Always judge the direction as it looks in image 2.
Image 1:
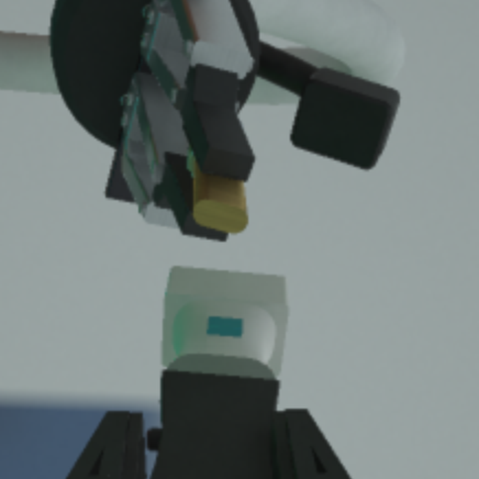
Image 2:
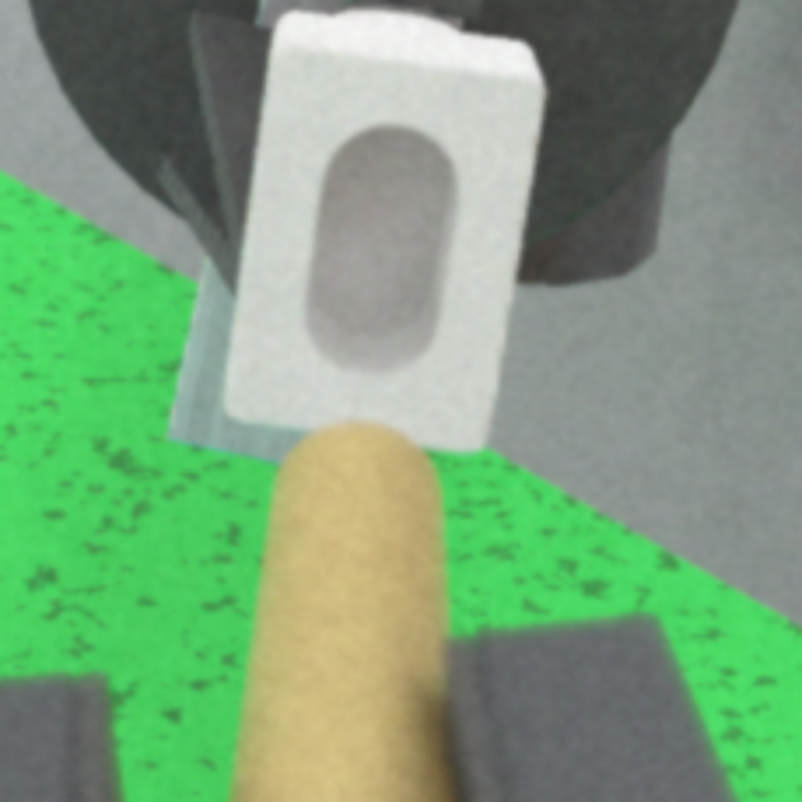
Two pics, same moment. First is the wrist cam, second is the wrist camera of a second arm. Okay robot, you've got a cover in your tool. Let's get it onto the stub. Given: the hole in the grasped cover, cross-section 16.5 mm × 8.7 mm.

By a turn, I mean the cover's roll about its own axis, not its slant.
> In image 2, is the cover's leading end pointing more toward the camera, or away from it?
toward
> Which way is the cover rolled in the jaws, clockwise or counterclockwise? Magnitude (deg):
4.6 deg counterclockwise
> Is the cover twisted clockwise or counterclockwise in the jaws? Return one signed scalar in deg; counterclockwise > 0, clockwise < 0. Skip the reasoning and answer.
4.6
